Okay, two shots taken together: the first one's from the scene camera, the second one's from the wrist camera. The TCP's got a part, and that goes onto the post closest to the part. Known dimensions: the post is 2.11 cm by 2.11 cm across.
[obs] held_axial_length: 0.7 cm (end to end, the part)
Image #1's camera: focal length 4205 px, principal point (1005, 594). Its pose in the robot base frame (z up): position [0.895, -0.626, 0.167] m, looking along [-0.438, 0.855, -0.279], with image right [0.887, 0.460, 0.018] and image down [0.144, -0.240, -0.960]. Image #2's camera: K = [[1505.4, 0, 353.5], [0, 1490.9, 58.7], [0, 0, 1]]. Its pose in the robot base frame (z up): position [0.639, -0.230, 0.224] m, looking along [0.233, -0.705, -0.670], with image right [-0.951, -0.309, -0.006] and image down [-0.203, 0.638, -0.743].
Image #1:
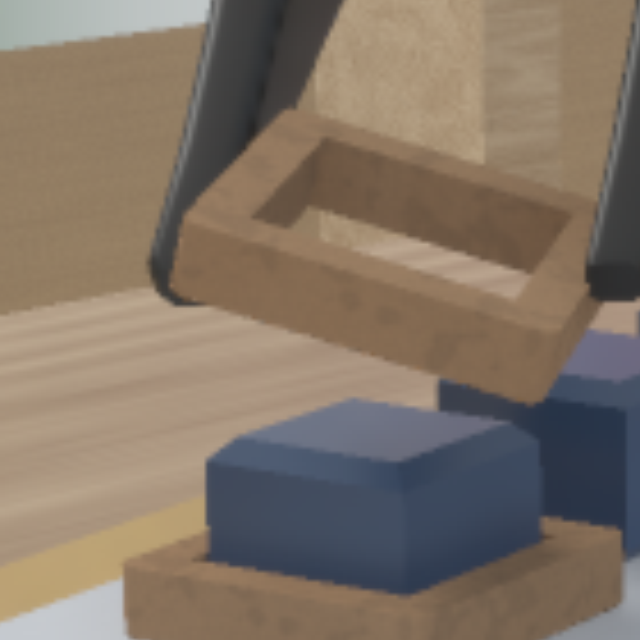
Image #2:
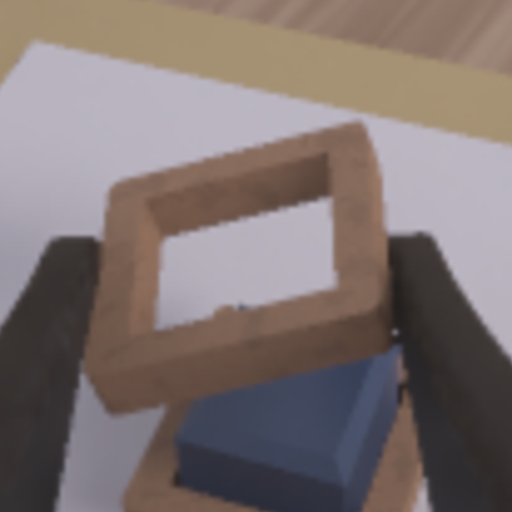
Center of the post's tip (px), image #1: (373, 429)
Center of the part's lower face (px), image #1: (400, 287)
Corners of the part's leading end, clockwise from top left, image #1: (273, 174), (618, 281), (538, 409), (163, 293)
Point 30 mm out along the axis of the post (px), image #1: (365, 93)
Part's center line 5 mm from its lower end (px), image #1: (412, 235)
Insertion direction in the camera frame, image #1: [-0.02, 0.96, 0.28]
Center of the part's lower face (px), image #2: (252, 282)
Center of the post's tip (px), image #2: (289, 380)
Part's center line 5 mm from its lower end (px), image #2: (238, 251)
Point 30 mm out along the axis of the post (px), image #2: (279, 212)
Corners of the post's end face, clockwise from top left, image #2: (248, 309), (379, 342), (334, 458), (195, 419)
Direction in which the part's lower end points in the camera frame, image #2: [0.28, 0.78, 0.56]
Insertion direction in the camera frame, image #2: [0.01, 0.74, 0.67]
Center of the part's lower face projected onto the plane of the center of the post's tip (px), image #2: (258, 354)
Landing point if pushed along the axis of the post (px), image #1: (404, 441)
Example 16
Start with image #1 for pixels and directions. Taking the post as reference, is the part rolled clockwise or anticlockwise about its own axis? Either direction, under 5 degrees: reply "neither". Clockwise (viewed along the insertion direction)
Anticlockwise
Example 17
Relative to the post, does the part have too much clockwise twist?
No.
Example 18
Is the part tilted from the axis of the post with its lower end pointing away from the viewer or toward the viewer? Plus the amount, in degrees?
11 degrees away
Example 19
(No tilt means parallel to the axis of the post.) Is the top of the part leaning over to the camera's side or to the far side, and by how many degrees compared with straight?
To the camera's side, 11 degrees.
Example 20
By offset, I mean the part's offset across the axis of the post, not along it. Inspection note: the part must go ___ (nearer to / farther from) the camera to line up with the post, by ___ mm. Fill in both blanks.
Farther from, 4.8 mm
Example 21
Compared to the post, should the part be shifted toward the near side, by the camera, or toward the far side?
Toward the far side, 4.8 mm.
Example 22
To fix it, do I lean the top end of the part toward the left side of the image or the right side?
Left side
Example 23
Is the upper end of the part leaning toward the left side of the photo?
No
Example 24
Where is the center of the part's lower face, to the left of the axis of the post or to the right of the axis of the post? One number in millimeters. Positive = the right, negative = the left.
2.6
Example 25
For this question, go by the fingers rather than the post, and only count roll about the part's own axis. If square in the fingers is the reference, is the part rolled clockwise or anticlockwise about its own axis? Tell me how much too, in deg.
1 degree clockwise
